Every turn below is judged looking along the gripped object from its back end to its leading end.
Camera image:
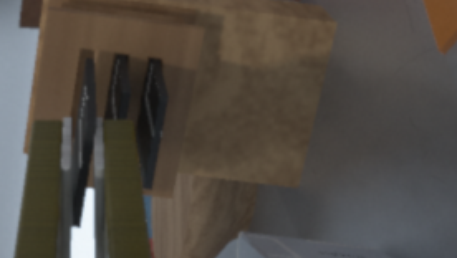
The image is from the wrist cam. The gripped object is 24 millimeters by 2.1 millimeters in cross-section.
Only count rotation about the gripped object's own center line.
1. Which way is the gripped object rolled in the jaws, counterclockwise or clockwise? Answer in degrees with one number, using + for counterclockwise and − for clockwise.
-8
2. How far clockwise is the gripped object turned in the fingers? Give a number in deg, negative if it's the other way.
8
